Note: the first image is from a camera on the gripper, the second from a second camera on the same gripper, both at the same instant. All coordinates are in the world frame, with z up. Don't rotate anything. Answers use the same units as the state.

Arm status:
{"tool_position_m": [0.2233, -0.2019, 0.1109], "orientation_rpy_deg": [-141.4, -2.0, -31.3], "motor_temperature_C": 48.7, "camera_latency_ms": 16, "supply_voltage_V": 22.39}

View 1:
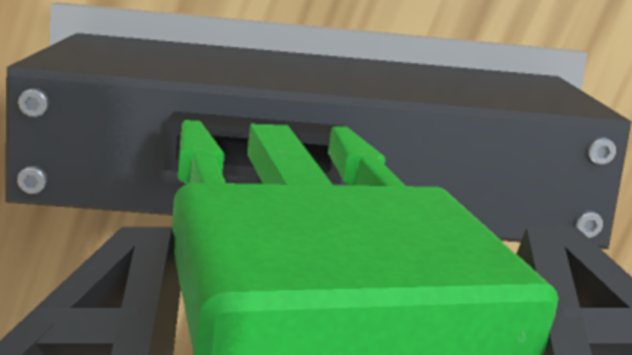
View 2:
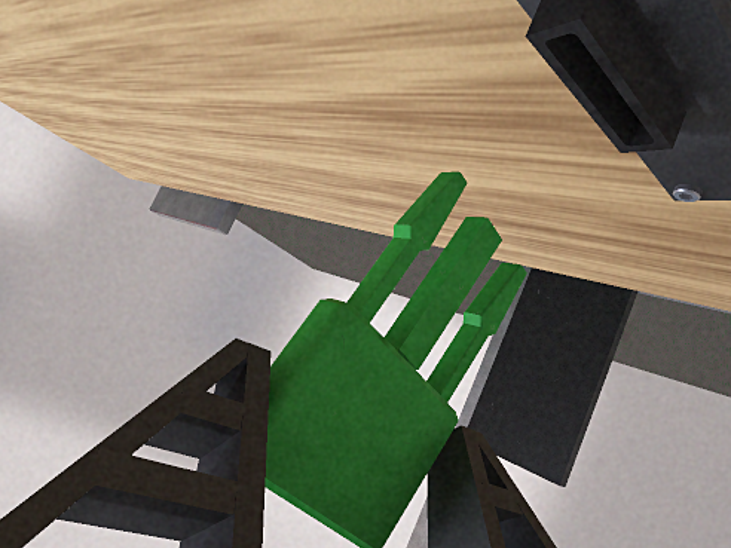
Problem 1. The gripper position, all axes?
[0.2233, -0.2019, 0.1109]
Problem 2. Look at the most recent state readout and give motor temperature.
48.7 C
